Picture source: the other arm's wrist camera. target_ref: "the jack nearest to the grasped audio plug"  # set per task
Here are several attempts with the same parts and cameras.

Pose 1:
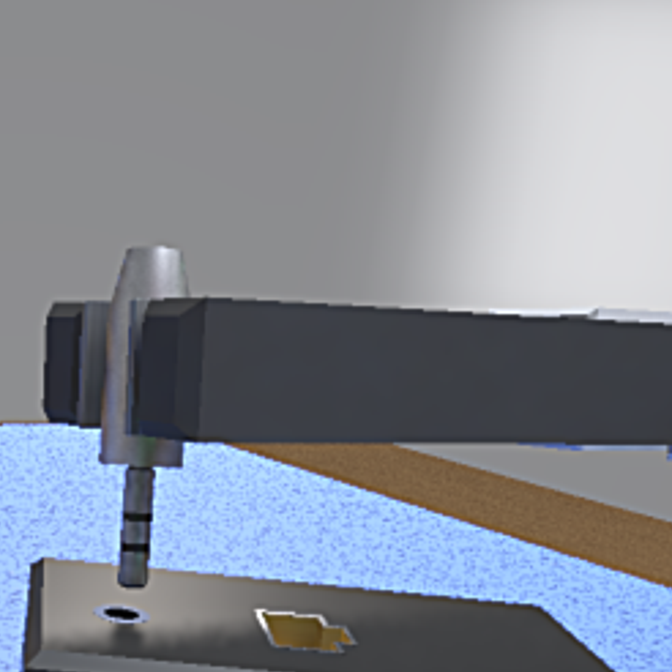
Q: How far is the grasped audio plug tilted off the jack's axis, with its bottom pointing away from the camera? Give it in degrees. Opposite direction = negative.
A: -9.6
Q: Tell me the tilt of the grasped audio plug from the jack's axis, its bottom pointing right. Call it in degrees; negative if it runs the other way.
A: 3.2
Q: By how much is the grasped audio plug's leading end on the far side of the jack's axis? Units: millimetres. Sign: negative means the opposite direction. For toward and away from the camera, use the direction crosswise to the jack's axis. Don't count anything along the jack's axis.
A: 0.6

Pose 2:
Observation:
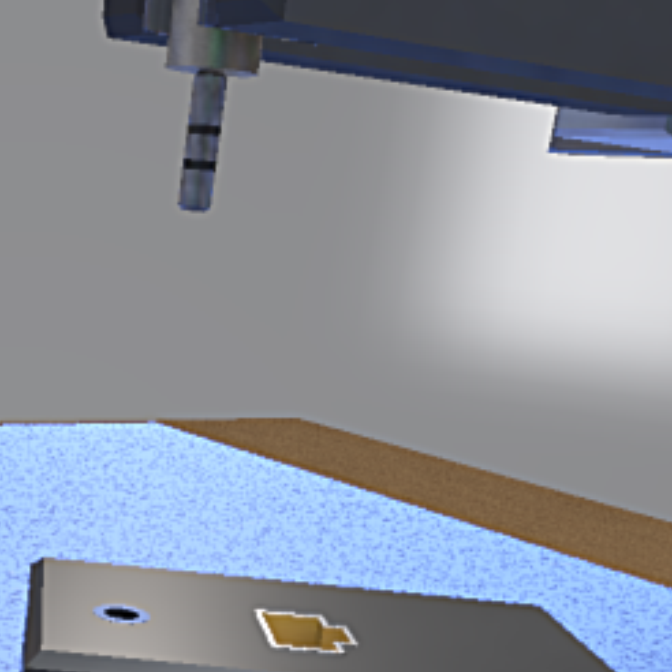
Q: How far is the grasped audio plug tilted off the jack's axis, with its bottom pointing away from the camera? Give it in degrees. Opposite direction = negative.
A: 0.0
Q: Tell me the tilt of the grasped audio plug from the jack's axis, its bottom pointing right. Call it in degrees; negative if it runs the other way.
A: 0.0
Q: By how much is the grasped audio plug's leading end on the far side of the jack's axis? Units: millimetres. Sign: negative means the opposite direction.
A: 1.4

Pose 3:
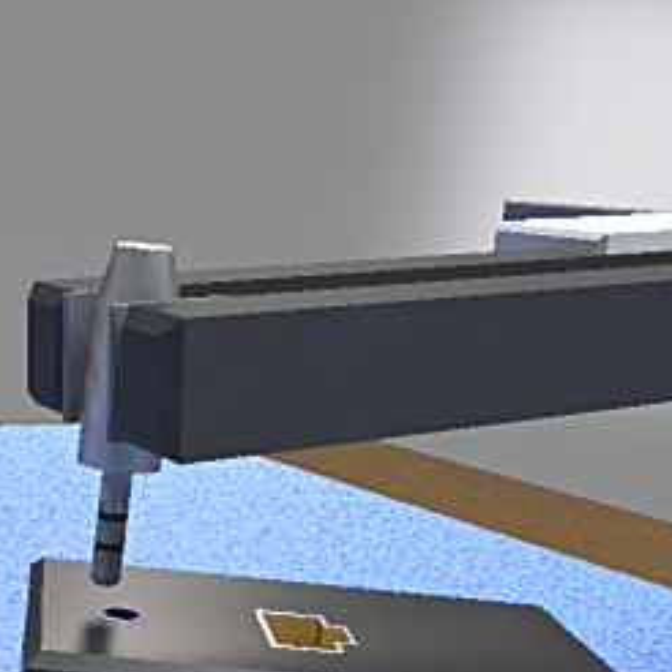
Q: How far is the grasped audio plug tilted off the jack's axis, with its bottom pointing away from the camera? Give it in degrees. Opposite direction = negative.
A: 0.0
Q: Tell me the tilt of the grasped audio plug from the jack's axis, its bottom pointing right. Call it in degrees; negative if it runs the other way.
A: 0.0
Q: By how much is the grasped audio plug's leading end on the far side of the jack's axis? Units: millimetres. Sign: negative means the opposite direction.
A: 0.7
